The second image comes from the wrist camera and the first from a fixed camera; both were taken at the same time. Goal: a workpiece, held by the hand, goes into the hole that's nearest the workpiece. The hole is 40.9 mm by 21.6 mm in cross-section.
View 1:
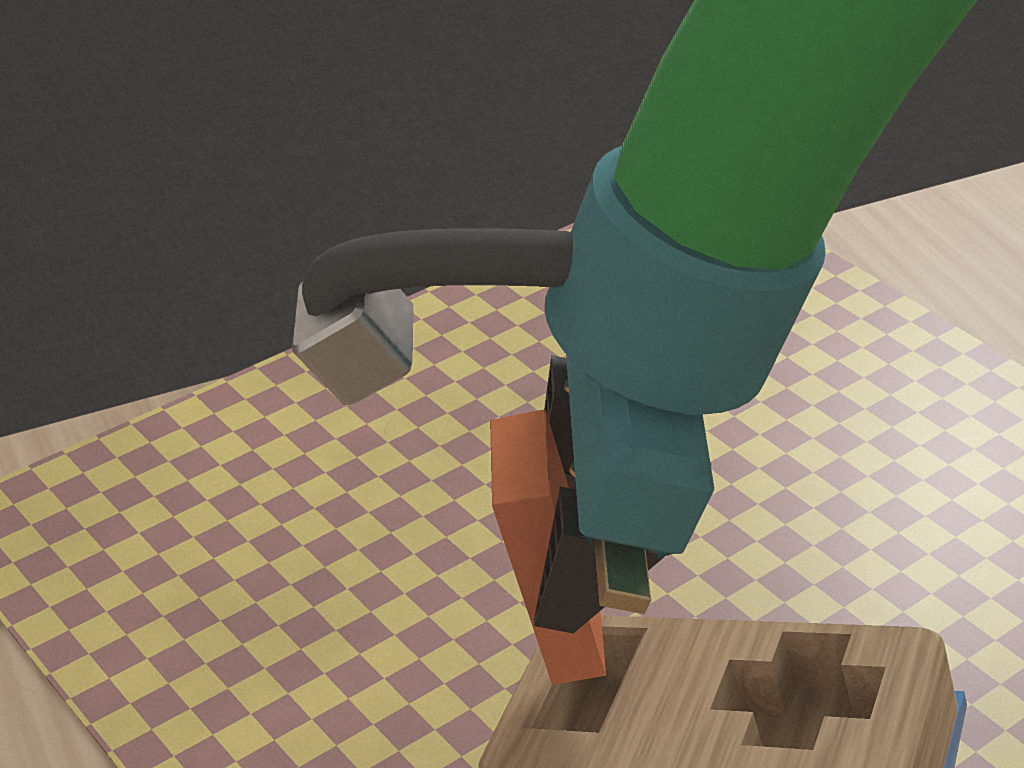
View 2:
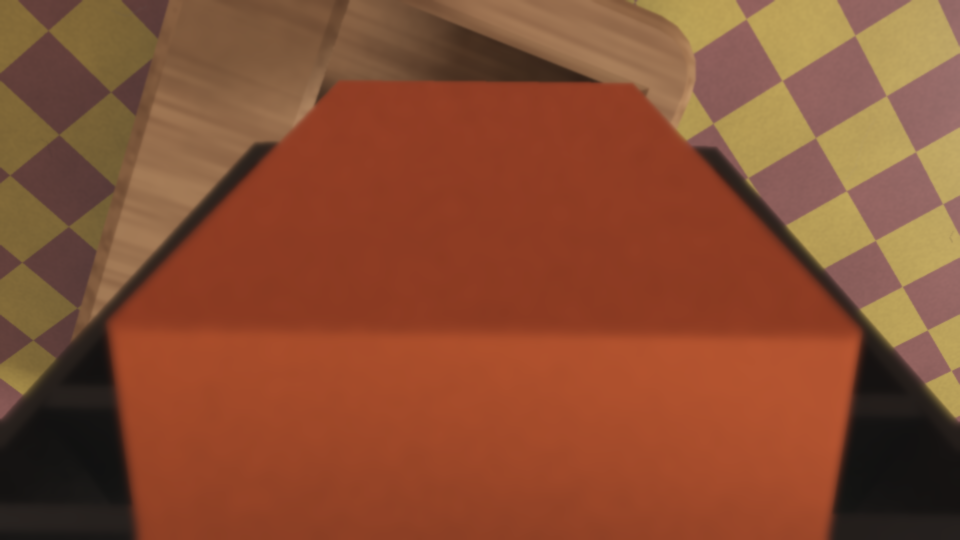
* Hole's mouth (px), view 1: [586, 677]
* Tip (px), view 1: [576, 635]
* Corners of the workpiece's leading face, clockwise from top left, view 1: [547, 597], [598, 587], [606, 676], [552, 685]
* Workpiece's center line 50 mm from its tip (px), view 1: [537, 513]
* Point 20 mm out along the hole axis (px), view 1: [568, 626]
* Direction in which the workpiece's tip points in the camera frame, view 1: [0.23, 0.75, 0.62]
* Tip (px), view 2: [485, 145]
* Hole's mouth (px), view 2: [470, 116]
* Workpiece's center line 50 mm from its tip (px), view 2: [483, 303]
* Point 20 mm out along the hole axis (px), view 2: [489, 142]
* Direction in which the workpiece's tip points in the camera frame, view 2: [0.01, -0.35, 0.94]
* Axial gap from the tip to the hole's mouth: 15.9 mm
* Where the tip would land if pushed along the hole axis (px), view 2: [470, 124]
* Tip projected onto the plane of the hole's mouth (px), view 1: [589, 676]

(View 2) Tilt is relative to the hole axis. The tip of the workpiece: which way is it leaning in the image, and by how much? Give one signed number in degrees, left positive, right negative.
-7°

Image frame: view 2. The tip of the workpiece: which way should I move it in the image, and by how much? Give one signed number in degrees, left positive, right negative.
7°

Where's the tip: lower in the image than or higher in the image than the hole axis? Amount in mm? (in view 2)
Lower, 1.1 mm

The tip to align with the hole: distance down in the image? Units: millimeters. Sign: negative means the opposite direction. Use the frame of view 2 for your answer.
-1.1

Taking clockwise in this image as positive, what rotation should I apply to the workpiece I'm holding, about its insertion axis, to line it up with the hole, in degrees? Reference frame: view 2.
+21°

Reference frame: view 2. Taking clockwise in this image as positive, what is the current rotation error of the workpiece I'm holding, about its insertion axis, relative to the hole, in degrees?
-21°

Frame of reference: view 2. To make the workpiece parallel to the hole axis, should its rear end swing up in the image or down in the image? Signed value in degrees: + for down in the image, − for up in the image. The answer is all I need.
-2

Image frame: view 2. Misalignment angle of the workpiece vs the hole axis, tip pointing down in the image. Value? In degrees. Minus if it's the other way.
-2
